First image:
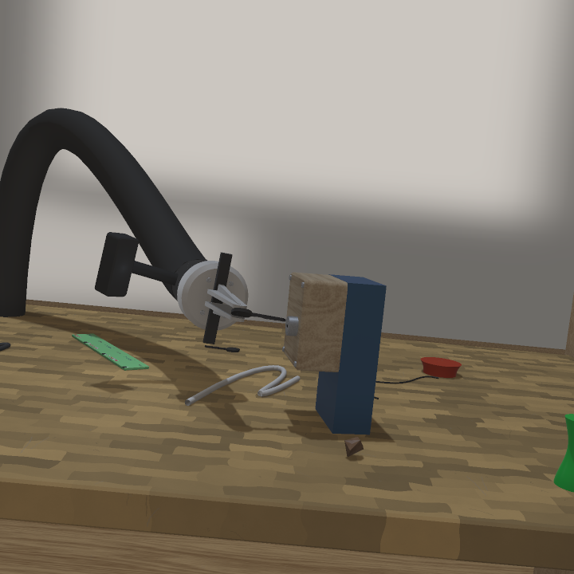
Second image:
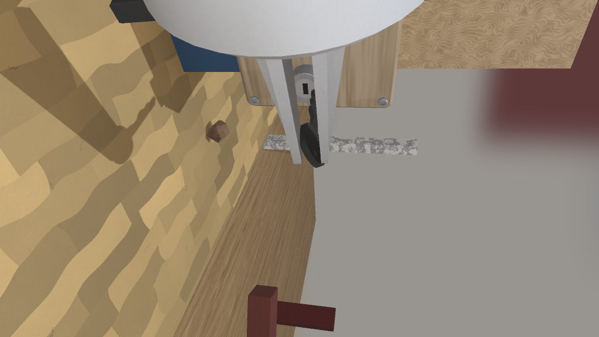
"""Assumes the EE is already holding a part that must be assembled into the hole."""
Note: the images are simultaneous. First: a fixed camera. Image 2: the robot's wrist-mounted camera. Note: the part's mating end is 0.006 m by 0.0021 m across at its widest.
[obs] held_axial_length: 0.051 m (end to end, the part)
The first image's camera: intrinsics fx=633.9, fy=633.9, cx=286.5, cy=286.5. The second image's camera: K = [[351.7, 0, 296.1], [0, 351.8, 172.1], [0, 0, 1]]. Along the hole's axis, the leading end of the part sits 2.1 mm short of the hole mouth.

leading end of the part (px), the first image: [285, 320]
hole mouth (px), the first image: [287, 325]
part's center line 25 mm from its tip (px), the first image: [259, 315]
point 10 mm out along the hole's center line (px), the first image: [276, 325]
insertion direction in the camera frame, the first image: [0.98, 0.07, 0.18]
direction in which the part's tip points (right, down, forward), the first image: [0.96, 0.18, 0.19]
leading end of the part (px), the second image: [314, 90]
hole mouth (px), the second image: [305, 88]
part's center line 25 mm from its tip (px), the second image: [313, 121]
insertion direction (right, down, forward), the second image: [0.16, -0.72, 0.67]
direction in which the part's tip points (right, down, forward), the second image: [0.05, -0.73, 0.69]
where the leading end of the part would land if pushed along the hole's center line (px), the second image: [314, 88]
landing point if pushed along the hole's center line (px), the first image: [287, 320]

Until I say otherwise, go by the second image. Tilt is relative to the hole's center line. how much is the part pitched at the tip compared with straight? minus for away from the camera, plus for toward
-1.8°

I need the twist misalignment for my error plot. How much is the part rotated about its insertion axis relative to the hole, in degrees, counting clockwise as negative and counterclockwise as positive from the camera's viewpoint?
25.3°

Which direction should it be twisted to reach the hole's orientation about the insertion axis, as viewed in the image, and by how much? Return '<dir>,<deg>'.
clockwise,25.3

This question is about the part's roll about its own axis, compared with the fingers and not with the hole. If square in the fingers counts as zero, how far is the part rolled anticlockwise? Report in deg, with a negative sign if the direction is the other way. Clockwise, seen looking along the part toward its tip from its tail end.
+25.5

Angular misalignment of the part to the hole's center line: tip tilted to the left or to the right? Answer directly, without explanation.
left

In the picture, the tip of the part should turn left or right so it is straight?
right

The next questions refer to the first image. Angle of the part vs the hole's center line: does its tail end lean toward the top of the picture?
yes

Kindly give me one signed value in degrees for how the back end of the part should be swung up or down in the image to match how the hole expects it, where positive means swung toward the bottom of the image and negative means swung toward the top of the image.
+6.3°
